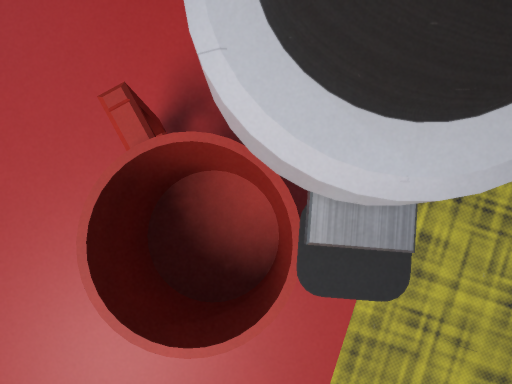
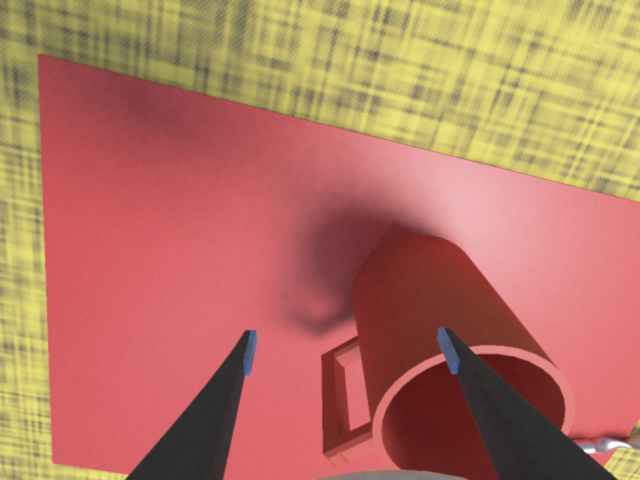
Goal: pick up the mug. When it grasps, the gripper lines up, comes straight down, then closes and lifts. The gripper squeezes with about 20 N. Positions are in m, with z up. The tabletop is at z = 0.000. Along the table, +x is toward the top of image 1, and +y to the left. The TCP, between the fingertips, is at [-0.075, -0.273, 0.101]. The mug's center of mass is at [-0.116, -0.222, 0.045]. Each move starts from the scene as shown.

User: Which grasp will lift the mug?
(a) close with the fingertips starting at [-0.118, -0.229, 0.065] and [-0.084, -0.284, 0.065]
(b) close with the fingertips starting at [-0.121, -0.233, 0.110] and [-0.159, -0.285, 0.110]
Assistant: (a)

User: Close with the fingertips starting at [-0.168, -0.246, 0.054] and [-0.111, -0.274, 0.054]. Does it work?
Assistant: No

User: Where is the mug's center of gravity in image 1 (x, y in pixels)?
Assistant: [199, 226]

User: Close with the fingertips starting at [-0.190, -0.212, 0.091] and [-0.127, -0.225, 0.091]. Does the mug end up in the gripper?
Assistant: Yes.

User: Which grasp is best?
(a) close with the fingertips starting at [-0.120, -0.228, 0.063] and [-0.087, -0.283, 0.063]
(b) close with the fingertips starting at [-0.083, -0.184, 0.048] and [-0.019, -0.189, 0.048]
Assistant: (a)

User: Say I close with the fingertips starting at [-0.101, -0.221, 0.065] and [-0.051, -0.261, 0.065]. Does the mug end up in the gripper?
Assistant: Yes.

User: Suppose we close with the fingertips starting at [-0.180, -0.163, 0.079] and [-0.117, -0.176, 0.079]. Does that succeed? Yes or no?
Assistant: No

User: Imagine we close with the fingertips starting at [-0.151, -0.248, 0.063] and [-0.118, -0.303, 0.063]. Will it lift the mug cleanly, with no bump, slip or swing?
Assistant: No

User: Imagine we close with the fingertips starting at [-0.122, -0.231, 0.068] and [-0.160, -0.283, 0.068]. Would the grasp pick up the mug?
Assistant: Yes

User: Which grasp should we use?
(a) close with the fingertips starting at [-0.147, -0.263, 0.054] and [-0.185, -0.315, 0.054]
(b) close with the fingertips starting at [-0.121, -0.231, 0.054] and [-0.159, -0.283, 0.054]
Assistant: (b)
